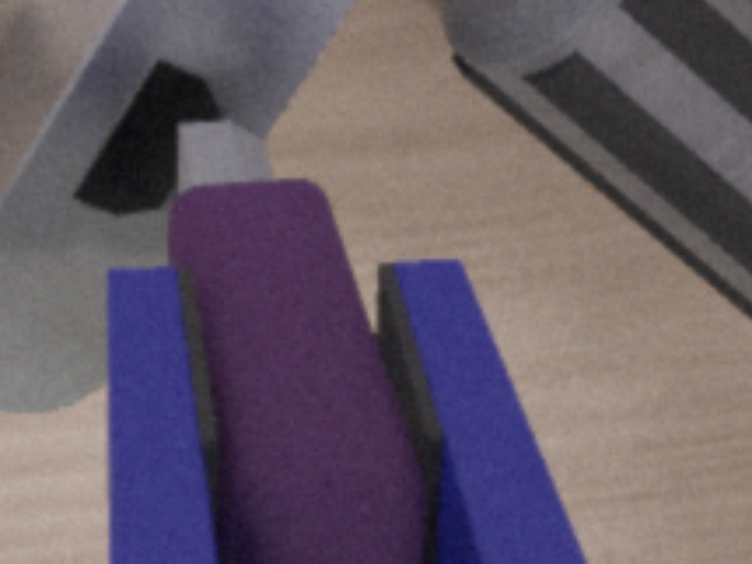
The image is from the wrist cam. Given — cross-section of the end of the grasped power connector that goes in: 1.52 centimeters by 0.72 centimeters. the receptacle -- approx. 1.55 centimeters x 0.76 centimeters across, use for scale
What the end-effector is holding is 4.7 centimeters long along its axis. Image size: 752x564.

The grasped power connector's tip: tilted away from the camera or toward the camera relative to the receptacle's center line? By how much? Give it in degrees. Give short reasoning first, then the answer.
Tip at (219, 195)
30 mm back along its center line: (293, 473)
If it were straight, that would be at (280, 468)
The difference has a component of 7.1 px away from the camera
At about 11.25 px/mm, that's 7.1 / 11.25 = 0.6 mm
Its back end leans asin(0.6 / 30) = 1° that way, so its tip points toward the camera
Answer: toward, 1°
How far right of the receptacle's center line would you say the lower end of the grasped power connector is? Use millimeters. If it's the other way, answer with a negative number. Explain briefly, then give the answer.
Tip at (219, 195), receptacle at (152, 144)
Gap along the axis ≈ 3.6 mm
Pushed straight in, it lands at (214, 168)
Its miss has a component of 55.6 px right
Scale that way ≈ 11.61 px/mm
Offset = 55.6 / 11.61 = 4.8 mm
Answer: 4.8
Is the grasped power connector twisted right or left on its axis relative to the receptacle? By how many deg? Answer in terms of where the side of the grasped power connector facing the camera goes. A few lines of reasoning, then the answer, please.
Across its tip, its midline runs from (177, 198) to (261, 192)
Matched to the receptacle, that would run from (183, 180) to (256, 210)
So it's rolled about 29° left
Answer: left, 29°
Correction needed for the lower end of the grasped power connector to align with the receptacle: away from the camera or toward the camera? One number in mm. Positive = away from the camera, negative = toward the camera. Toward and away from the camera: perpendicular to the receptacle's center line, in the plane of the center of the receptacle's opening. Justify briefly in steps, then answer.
Tip at (219, 195), receptacle at (152, 144)
Gap along the axis ≈ 3.6 mm
Pushed straight in, it lands at (214, 168)
Its miss has a component of 35.0 px away from the camera
Scale that way ≈ 9.81 px/mm
Offset = 35.0 / 9.81 = 3.6 mm
Answer: -3.6
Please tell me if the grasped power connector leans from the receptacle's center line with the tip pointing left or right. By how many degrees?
left, 2°
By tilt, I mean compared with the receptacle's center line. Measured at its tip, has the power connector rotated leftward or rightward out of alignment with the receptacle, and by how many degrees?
Leftward, 2°
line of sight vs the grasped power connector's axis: 39°
